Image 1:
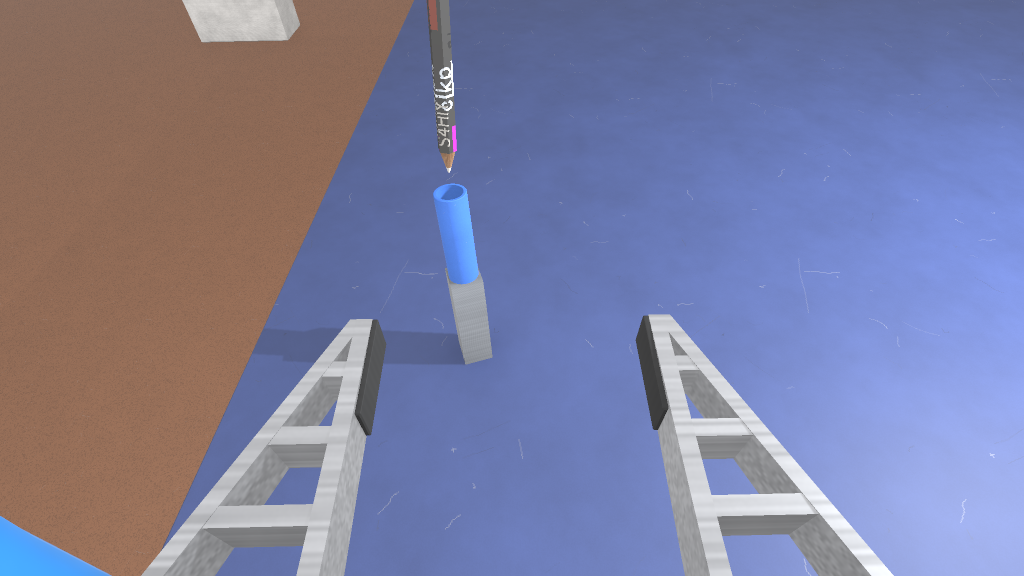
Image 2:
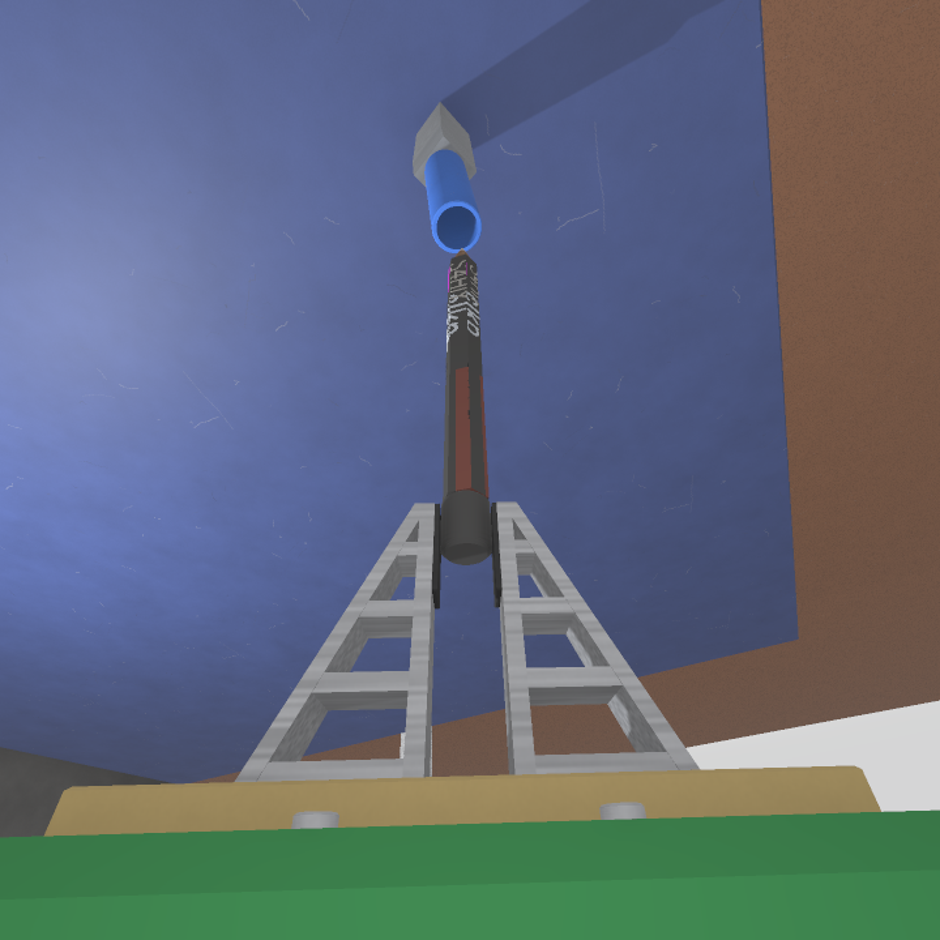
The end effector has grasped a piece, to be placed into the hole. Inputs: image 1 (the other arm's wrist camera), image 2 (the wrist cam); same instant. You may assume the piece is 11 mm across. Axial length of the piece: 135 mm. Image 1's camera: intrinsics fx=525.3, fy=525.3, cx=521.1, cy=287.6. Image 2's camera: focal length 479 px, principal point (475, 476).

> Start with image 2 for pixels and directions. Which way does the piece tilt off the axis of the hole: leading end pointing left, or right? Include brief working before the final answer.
Leading end at (462, 249)
50 mm back along its center line: (463, 323)
If it were straight, that would be at (477, 318)
The difference has a component of 14.6 px left
At about 3.14 px/mm, that's 14.6 / 3.14 = 4.6 mm
Its tail end leans asin(4.6 / 50) = 5° that way, so its leading end points right
Answer: right

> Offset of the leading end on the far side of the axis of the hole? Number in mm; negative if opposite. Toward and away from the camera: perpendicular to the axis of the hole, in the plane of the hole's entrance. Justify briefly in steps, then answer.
Image 2: leading end at (462, 249), hole at (457, 228)
Image 1: leading end at (449, 172), hole at (449, 192)
Let g be the gap along the axis, d the offset away from image 2's camera, and s the offset to the right in image 2
s ≈ 0.2 mm
In image 2 it looks 7.5 mm out along the axis: 0.38 g + 0.93 d = 7.5
In image 1 it looks 11.4 mm out along the axis: 0.85 g + 0.46 d + 0.25 s = 11.4
Solving: g = 11.5 mm, d = 3.3 mm
Answer: 3.3
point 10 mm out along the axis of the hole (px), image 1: (447, 177)
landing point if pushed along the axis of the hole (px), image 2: (459, 237)
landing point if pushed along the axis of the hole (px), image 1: (451, 189)

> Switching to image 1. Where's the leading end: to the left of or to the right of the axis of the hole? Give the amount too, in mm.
right, 1.5 mm

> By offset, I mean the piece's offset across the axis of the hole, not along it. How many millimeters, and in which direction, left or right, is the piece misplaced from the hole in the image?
1.5 mm, right
